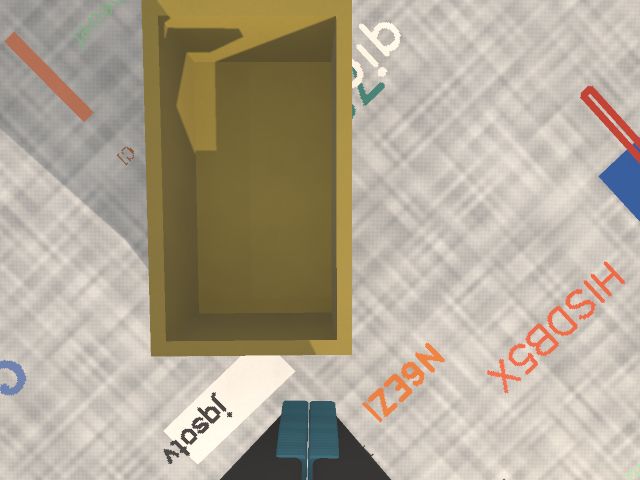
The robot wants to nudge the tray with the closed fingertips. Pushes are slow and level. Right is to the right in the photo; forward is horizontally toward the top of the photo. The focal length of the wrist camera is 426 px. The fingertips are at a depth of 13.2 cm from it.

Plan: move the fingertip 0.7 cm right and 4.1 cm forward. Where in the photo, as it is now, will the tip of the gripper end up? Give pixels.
(330, 286)

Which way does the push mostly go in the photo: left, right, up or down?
up

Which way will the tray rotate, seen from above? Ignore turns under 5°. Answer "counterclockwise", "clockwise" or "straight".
counterclockwise
